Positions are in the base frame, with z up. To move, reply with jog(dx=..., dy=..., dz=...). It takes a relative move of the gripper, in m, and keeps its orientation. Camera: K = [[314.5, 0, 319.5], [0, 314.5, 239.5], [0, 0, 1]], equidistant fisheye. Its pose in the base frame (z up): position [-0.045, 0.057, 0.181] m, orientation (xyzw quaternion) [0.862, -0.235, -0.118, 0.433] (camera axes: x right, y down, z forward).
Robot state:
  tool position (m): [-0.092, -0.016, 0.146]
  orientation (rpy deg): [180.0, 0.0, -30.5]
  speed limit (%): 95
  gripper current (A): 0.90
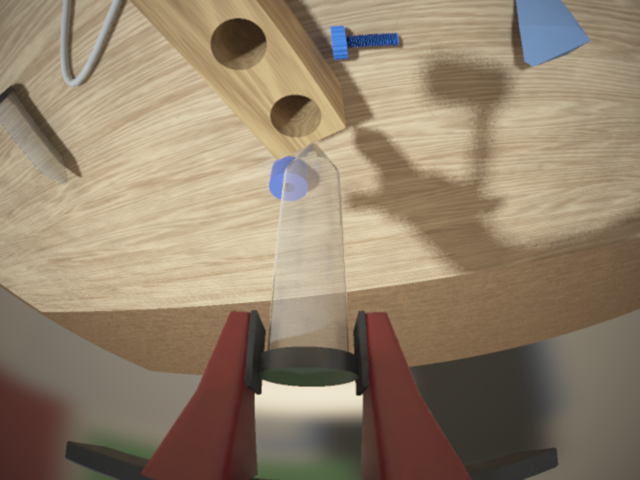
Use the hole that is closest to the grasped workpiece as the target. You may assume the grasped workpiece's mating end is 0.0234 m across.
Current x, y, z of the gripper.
[-0.092, -0.016, 0.146]
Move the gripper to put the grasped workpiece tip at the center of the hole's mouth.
jog(dx=-0.001, dy=0.014, dz=-0.011)
